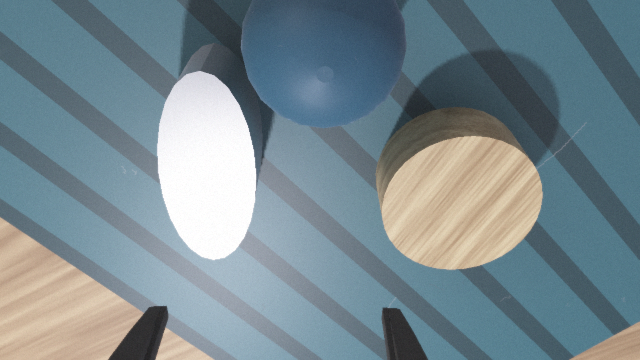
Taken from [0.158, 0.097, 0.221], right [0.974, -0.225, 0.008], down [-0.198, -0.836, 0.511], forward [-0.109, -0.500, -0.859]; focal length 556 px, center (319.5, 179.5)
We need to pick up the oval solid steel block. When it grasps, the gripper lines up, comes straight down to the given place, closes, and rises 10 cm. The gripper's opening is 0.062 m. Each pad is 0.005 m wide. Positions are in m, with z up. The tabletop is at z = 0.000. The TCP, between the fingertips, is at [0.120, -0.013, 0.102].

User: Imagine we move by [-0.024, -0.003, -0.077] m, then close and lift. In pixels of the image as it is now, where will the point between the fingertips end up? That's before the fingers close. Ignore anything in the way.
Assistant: [232, 194]

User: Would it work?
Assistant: Yes.
